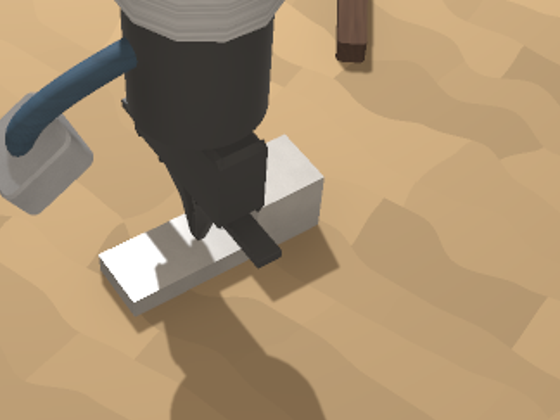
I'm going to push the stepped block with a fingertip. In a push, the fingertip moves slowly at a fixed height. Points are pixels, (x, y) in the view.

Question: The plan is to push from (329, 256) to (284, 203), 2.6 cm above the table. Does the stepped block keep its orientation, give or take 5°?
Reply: No
